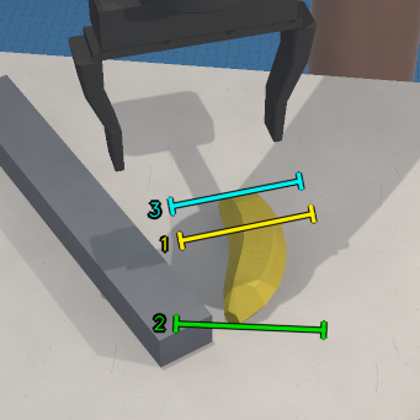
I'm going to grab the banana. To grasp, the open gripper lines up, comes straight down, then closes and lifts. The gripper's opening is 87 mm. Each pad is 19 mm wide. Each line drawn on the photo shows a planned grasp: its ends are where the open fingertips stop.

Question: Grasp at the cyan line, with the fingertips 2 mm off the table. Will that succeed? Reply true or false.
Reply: false
